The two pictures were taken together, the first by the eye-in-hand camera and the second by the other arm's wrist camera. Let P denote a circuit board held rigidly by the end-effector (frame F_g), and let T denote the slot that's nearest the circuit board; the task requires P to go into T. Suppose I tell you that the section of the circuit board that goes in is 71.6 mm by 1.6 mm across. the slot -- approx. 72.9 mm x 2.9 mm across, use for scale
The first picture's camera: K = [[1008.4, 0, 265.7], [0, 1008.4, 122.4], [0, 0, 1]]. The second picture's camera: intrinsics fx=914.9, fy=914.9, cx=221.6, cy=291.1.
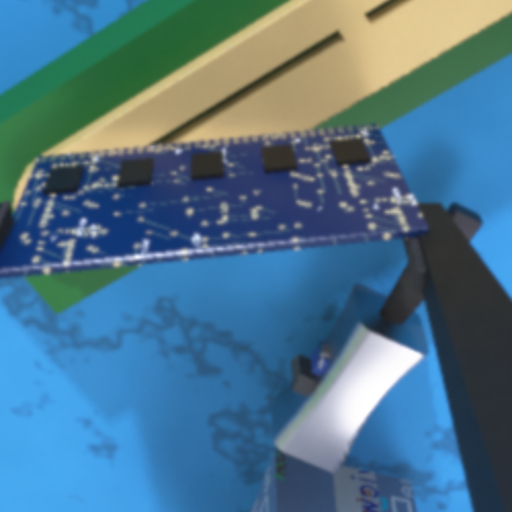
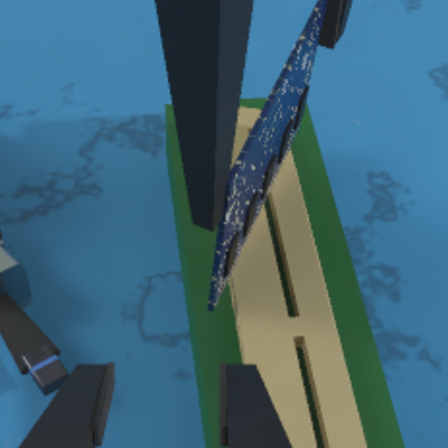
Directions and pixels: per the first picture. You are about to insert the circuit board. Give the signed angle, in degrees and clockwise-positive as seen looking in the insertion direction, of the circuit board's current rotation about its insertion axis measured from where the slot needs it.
+28°
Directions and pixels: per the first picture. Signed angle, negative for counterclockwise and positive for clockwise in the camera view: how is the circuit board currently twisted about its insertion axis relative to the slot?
28°
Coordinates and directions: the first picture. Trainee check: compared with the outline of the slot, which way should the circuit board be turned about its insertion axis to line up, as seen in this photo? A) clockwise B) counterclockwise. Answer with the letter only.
B
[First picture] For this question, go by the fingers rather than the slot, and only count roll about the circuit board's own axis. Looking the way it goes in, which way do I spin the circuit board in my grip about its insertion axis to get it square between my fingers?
Clockwise
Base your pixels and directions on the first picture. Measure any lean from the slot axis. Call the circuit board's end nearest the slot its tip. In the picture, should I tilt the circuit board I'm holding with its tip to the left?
No
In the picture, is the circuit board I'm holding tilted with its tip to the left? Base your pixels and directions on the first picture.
Yes
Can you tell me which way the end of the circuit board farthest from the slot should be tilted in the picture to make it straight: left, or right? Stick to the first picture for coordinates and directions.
Left
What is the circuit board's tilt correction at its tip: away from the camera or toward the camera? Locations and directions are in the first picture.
The tip needs 6° toward the camera.
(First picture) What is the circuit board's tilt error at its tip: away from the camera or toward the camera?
The tip is off by 6° away from the camera.
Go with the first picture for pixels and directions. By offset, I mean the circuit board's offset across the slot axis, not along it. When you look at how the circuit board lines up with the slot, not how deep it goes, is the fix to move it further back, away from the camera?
No
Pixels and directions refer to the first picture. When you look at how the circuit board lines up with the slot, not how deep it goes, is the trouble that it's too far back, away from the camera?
Yes
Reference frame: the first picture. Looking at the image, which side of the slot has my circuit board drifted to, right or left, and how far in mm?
Right, 3 mm
